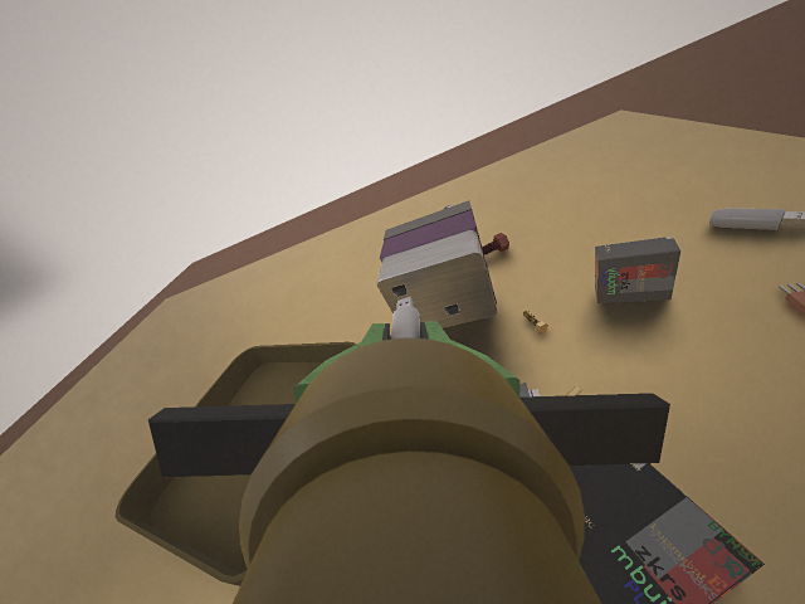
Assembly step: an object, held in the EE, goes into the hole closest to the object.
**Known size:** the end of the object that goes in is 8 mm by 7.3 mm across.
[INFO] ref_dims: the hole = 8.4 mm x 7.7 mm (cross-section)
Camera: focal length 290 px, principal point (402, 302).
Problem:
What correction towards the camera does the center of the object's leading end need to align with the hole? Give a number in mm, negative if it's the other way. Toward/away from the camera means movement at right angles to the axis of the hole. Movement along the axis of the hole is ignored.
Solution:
-1.4
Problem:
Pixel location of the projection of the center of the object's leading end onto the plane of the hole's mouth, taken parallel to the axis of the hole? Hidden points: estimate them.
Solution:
(407, 289)
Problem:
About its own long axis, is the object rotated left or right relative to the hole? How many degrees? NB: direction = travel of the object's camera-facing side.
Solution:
Hard to tell from this view: probably between 5.0° left and 24.0° right. I'd look again from closer, or from another side.
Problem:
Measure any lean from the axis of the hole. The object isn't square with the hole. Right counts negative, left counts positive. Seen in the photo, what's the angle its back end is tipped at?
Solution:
-2.3°
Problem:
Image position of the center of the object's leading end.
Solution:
(406, 303)
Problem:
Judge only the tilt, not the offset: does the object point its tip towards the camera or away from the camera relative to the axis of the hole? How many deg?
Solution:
8.1° away
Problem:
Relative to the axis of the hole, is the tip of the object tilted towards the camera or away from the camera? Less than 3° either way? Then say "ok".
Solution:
away
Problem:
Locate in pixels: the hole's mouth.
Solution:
(399, 290)
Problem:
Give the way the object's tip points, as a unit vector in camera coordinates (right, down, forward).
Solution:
[0.02, -0.53, 0.85]
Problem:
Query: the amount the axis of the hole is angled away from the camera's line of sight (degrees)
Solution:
37.9
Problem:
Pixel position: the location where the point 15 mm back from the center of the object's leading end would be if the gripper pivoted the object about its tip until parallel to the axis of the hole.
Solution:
(404, 321)
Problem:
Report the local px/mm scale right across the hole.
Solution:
1.7
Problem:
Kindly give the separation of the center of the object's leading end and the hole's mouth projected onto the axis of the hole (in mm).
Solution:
12.6
